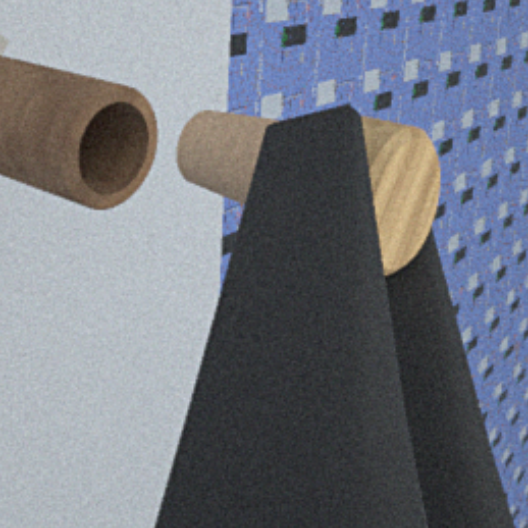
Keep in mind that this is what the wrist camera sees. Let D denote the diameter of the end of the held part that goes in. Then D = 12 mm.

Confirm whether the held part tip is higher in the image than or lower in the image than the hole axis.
Higher
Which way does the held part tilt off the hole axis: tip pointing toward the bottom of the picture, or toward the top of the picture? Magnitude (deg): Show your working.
Tip at [202, 147]
30 mm back along its center line: [401, 201]
If it were straight, that would be at [405, 203]
The difference has a component of 0.4 px toward the top of the picture
At about 9.04 px/mm, that's 0.4 / 9.04 = 0.0 mm
Its back end leans asin(0.0 / 30) = 0° that way
Answer: 0 degrees
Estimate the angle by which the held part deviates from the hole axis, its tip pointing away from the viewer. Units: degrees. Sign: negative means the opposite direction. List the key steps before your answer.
Tip at [202, 147]
30 mm back along its center line: [401, 201]
If it were straight, that would be at [405, 203]
The difference has a component of 4.6 px toward the viewer
At about 3.86 px/mm, that's 4.6 / 3.86 = 1.2 mm
Its back end leans asin(1.2 / 30) = 2° that way, so its tip points away from the viewer
Answer: 2
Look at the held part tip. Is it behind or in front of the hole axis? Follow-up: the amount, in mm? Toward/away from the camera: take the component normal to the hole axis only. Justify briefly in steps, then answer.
Tip at [202, 147], hole at [114, 148]
Gap along the axis ≈ 12.0 mm
Pushed straight in, it lands at [138, 129]
Its miss has a component of 16.8 px away from the viewer
Scale that way ≈ 5.06 px/mm
Offset = 16.8 / 5.06 = 3.3 mm
Answer: Behind, 3.3 mm
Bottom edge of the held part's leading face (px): [192, 183]
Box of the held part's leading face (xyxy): [176, 110, 227, 183]
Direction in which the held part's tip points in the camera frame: [-0.77, -0.18, 0.61]
